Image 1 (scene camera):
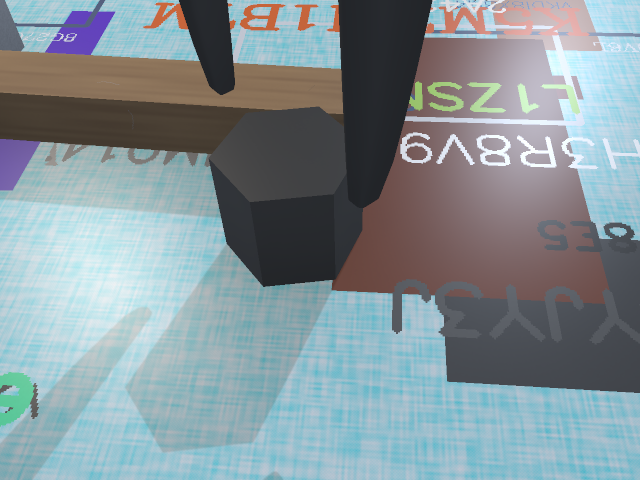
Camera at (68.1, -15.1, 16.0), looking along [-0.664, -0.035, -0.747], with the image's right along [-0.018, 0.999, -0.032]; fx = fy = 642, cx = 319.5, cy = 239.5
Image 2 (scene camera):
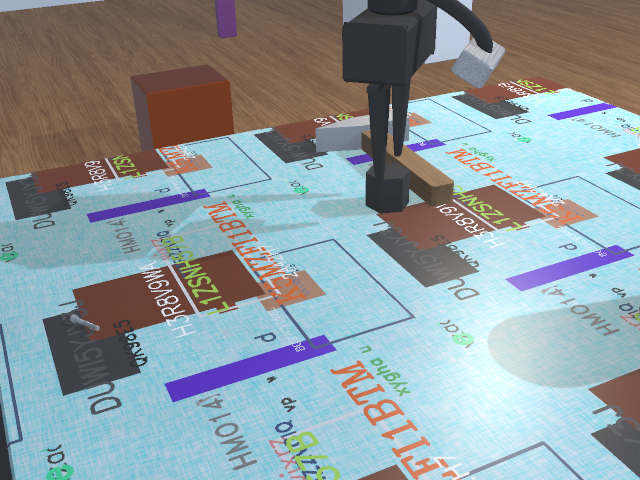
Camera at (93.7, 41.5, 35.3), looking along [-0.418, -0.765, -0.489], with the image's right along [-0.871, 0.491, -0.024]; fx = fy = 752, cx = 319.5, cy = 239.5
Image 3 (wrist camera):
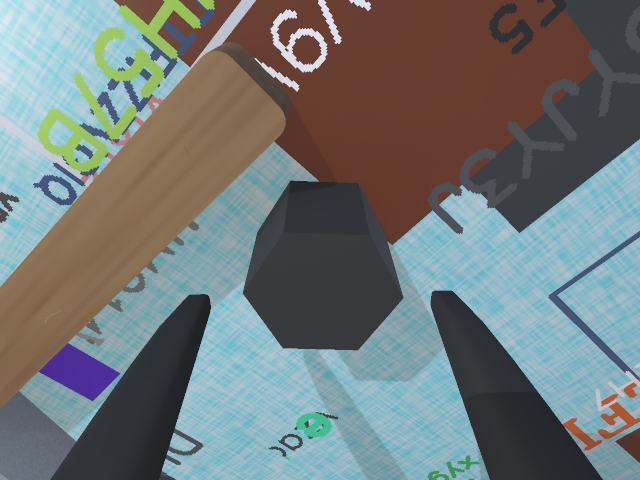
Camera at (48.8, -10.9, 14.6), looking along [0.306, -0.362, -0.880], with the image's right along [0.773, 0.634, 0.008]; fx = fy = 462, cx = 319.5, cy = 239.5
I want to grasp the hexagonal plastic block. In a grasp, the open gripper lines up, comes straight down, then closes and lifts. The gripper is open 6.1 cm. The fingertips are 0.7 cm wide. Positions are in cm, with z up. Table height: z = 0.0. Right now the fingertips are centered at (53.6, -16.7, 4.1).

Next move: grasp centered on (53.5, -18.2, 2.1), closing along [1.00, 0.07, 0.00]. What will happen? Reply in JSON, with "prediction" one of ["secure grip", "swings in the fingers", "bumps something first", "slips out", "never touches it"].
{"prediction": "slips out"}
